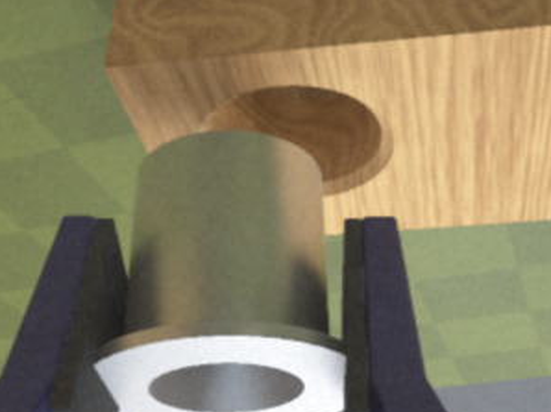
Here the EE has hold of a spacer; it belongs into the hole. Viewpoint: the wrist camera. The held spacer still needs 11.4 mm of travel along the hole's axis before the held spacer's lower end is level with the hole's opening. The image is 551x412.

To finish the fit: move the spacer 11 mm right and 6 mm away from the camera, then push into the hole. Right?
Not yet. Tilt the spacer's back end 3° left, pivoting on its leading end. Then make that move, and push it straight in.
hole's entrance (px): (296,147)
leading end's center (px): (230,182)
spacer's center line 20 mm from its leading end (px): (228,299)
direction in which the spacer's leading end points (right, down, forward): [-0.04, -0.84, 0.54]
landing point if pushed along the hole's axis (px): (234,125)
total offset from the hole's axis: 12 mm
